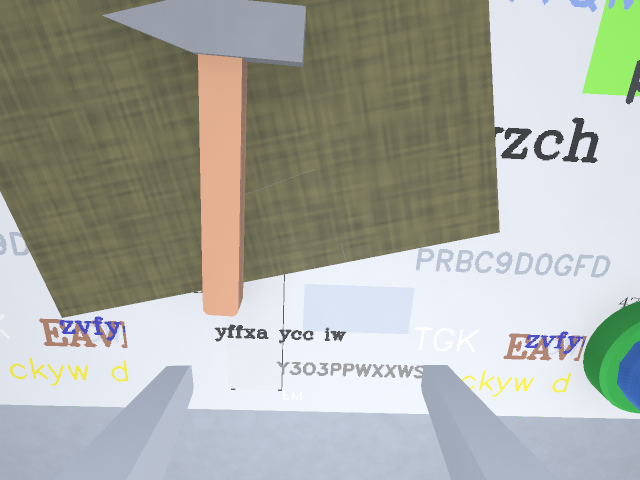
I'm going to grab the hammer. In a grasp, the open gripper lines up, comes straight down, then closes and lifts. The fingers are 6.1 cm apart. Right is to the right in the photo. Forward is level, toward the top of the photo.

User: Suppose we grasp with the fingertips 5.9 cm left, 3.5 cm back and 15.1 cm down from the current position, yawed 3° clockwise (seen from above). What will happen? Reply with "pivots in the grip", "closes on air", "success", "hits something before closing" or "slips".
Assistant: pivots in the grip
